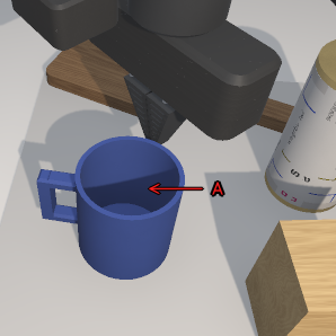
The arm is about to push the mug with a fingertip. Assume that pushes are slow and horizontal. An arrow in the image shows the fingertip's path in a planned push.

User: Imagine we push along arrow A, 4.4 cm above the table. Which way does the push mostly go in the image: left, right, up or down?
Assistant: left

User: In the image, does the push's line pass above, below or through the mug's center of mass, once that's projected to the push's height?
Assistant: Above it

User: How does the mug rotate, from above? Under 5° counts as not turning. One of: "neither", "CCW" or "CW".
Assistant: CCW
